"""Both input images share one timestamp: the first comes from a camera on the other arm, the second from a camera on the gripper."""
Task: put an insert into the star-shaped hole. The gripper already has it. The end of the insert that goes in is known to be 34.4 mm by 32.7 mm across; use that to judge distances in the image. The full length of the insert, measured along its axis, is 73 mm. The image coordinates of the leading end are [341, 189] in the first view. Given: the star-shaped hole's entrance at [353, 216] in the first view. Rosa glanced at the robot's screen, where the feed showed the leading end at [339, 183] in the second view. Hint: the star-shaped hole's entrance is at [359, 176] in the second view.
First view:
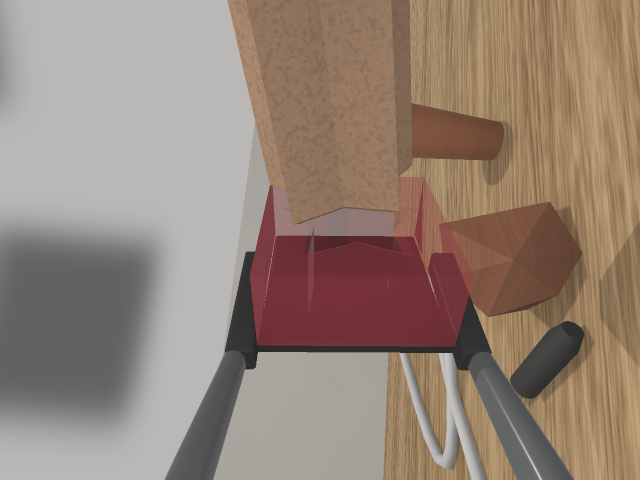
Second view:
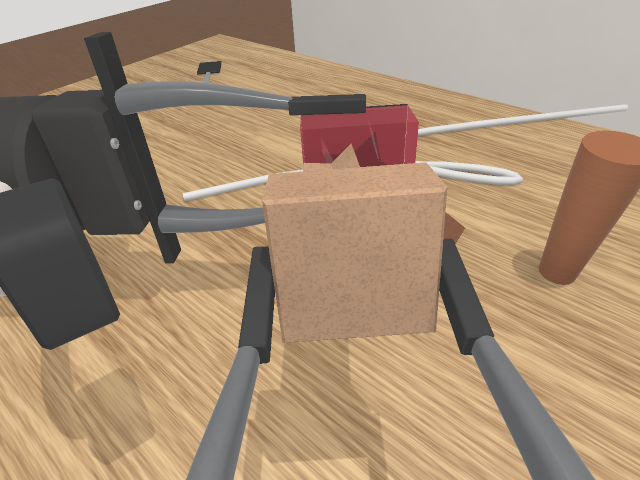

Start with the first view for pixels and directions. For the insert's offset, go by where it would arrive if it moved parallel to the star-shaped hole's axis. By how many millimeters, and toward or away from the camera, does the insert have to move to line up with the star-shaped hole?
10 mm away from the camera.
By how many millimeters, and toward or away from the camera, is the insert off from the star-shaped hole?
10 mm toward the camera.
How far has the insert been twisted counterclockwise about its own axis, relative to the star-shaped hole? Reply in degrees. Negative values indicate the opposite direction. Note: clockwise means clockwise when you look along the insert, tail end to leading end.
0
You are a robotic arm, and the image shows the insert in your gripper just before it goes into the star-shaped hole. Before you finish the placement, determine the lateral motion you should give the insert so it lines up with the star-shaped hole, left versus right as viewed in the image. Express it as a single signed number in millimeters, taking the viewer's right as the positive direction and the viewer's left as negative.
+3 mm
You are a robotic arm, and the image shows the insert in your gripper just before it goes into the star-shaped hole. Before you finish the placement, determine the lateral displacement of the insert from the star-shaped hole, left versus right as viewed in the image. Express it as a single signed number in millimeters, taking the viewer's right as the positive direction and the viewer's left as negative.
-3 mm
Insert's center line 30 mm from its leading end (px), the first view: [324, 47]
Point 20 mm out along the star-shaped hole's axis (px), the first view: [358, 144]
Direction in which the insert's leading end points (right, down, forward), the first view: [0.14, 0.82, 0.55]
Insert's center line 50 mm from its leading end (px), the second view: [349, 236]
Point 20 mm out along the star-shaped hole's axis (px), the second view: [364, 198]
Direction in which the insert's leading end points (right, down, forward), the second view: [-0.02, -0.46, 0.89]
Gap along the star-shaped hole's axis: 1.3 cm
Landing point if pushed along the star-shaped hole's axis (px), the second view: [337, 170]
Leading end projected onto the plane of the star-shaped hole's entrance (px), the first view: [339, 236]
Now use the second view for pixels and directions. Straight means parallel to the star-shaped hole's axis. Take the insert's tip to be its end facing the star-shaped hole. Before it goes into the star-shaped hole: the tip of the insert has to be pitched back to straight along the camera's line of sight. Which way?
Toward the lens
